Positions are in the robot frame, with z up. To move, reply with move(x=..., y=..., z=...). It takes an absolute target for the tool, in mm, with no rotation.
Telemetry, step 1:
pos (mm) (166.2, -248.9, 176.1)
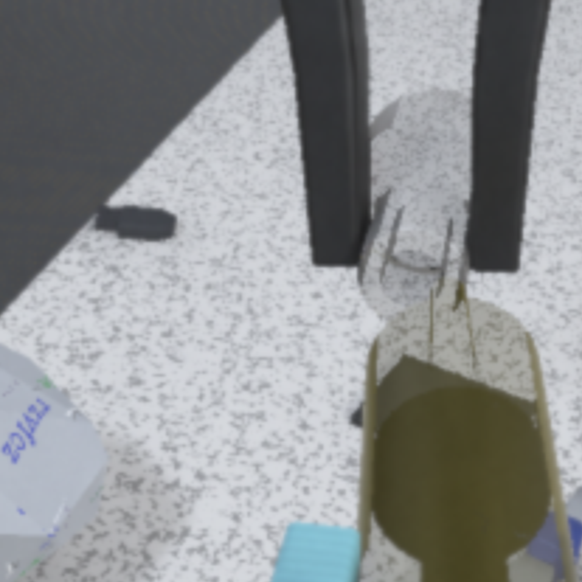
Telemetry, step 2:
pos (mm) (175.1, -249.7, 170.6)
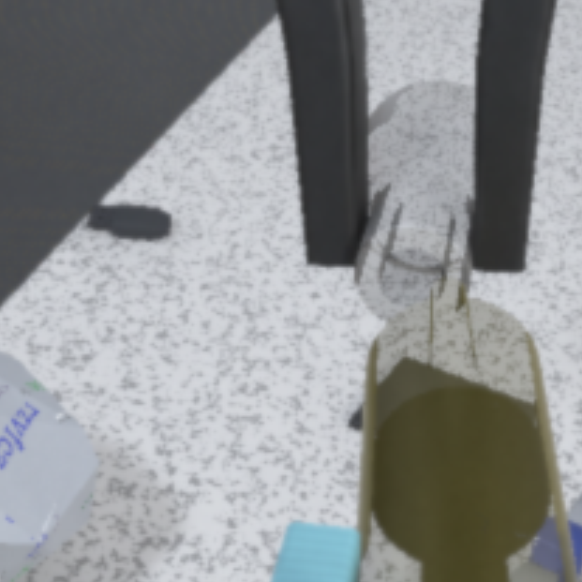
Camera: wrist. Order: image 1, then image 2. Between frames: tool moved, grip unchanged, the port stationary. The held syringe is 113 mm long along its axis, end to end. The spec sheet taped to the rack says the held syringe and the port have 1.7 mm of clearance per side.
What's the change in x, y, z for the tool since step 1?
(8.9, -0.8, -5.5)
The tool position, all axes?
(175.1, -249.7, 170.6)
